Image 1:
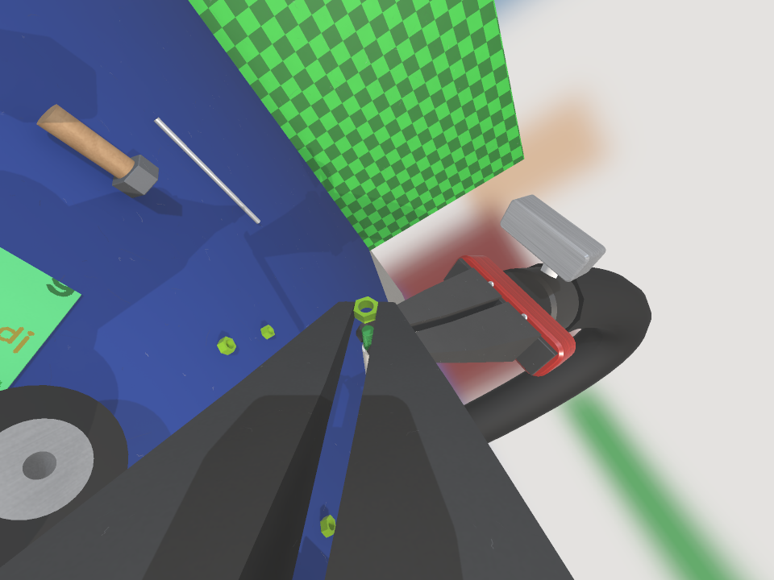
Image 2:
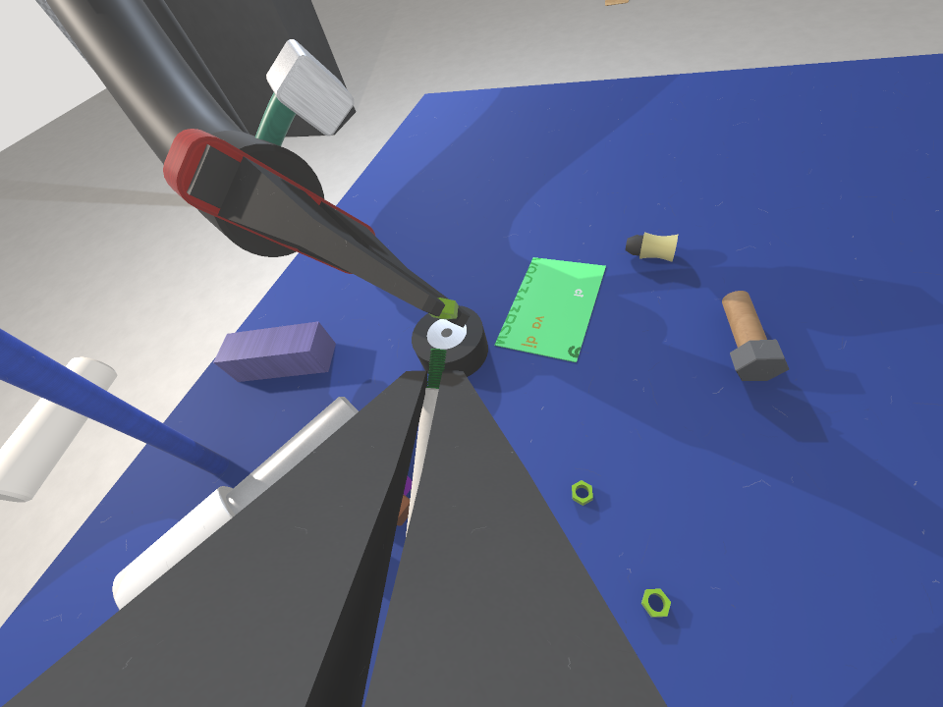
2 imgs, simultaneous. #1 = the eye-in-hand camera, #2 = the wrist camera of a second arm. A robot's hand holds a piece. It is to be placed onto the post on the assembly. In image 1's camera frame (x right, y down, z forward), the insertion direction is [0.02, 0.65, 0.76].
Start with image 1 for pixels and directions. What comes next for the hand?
It's lined up and straight, so slide it straight on.
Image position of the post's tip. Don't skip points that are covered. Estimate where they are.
(367, 330)
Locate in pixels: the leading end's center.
(366, 313)
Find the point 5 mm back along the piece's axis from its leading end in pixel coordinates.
(365, 306)
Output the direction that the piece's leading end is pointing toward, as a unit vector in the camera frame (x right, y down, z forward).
[0.02, 0.65, 0.76]
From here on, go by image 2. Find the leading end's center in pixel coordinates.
(442, 315)
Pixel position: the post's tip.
(438, 349)
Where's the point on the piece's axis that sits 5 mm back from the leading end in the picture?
(443, 302)
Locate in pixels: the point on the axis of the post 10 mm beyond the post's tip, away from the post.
(441, 322)
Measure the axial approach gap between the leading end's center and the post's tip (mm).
12.5
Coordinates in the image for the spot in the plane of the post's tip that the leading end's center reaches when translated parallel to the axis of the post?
(438, 349)
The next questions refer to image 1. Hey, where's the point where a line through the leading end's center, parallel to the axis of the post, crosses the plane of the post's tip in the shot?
(368, 329)
